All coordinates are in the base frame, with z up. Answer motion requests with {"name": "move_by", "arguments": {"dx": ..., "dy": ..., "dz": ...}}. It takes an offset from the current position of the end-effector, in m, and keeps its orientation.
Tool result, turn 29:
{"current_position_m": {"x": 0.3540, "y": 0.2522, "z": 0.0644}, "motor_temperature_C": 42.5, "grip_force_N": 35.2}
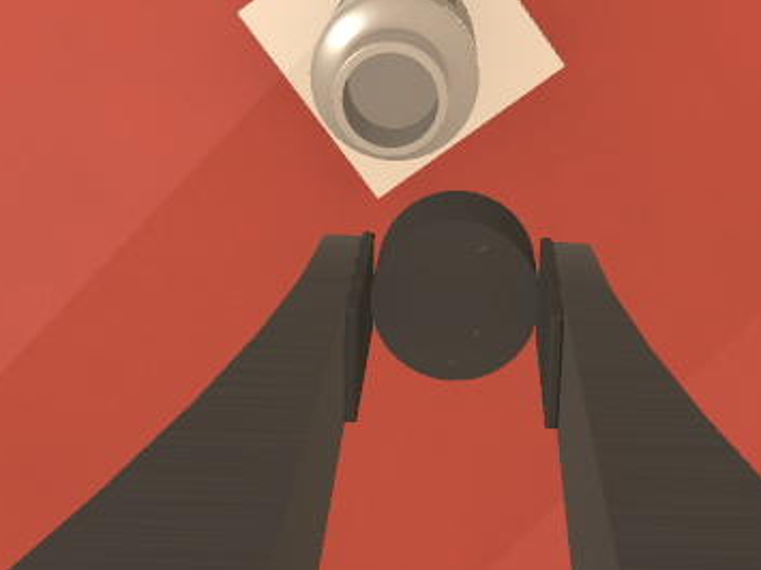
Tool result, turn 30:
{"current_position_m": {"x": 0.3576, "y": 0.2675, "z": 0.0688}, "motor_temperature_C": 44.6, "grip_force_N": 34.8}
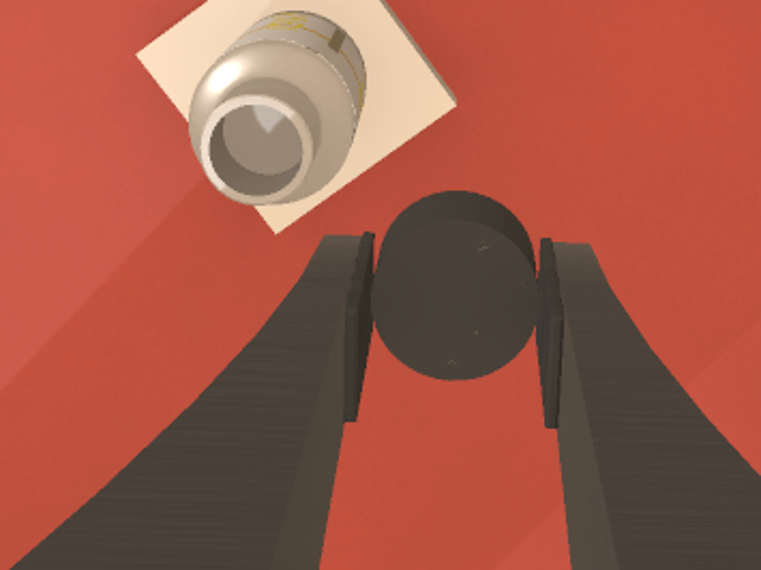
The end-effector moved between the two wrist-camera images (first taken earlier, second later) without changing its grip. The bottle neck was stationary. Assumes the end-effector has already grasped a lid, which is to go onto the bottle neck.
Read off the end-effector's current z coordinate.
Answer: 0.0688
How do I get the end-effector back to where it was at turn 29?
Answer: {"name": "move_by", "arguments": {"dx": -0.0036, "dy": -0.0153, "dz": -0.0044}}
